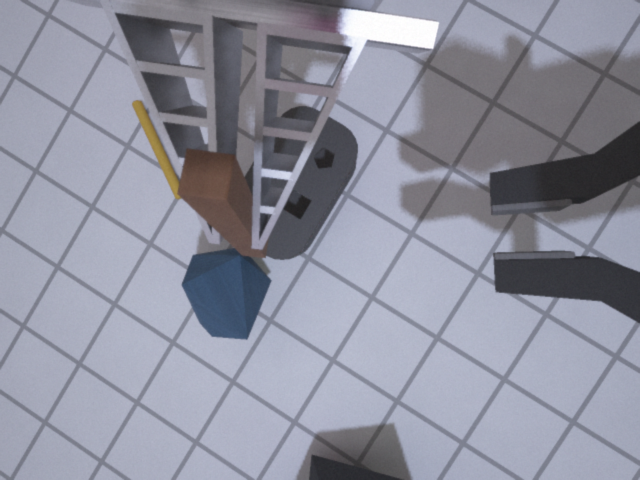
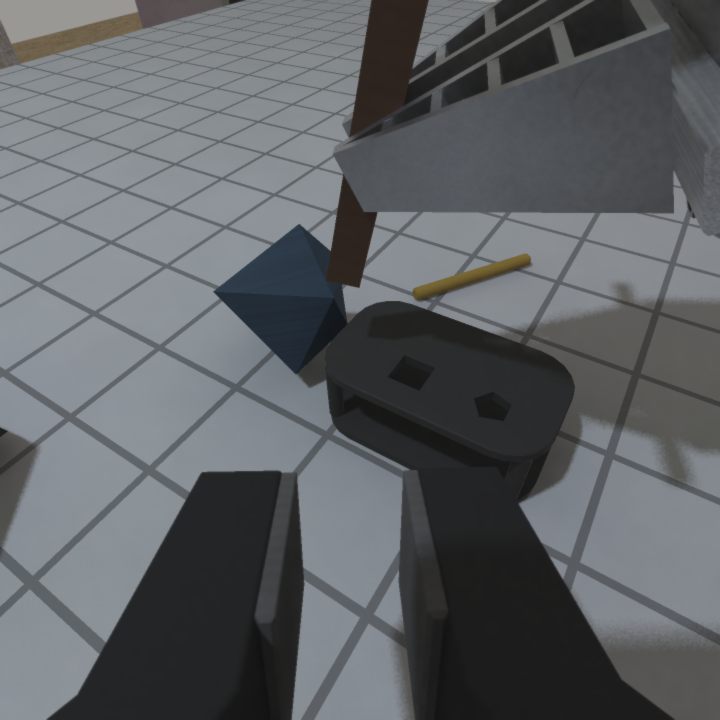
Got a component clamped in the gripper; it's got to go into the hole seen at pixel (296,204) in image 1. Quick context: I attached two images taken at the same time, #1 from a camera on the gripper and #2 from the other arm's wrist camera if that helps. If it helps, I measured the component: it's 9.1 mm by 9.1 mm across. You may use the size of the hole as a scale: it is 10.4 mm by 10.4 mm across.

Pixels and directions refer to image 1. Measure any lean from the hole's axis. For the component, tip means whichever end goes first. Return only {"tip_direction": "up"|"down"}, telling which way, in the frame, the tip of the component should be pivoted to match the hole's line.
{"tip_direction": "up"}
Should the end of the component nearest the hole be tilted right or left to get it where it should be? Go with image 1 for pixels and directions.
right
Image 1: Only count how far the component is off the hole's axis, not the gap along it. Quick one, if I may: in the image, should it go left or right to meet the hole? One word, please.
right
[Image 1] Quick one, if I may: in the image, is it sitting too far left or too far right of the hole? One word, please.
left
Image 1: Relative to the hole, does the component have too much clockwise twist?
No.
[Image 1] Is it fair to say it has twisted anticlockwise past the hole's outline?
Yes
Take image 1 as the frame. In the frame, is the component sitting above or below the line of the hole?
Below
